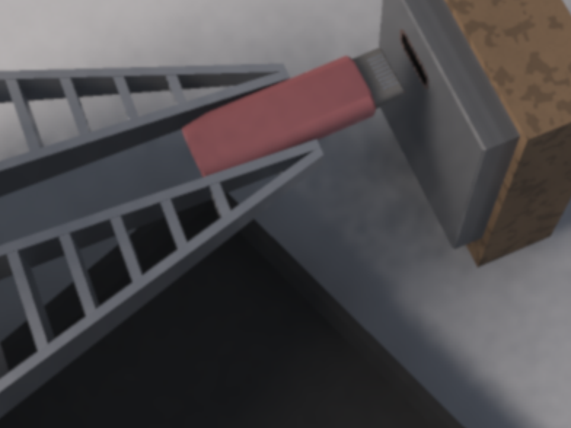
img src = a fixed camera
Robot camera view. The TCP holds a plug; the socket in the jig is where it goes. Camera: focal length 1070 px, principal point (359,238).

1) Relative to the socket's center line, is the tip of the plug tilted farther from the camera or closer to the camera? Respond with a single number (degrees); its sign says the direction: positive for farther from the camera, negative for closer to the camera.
1
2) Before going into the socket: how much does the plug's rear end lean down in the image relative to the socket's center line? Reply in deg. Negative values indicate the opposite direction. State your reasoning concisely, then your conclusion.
Tip at (391,72)
30 mm back along its center line: (263,126)
If it were straight, that would be at (261,122)
The difference has a component of 4.4 px down in the image
At about 4.82 px/mm, that's 4.4 / 4.82 = 0.9 mm
Its rear end leans asin(0.9 / 30) = 2° that way, so its tip points up in the image
=> 2
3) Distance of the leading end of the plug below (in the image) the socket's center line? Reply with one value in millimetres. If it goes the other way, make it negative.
0.8
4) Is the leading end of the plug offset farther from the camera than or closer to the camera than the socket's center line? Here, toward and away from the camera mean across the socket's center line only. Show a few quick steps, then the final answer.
Tip at (391,72), socket at (414,59)
Gap along the axis ≈ 7.1 mm
Pushed straight in, it lands at (421,60)
Its miss has a component of 6.1 px closer to the camera
Scale that way ≈ 1.3 px/mm
Offset = 6.1 / 1.3 = 4.7 mm
=> closer
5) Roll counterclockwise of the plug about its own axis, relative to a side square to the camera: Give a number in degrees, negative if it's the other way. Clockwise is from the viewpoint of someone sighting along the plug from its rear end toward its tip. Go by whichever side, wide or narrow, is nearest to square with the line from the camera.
24
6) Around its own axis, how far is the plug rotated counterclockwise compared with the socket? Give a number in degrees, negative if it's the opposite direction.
-2
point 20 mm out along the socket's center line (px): (330,91)
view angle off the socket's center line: 74°
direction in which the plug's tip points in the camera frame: [0.89, -0.40, 0.19]
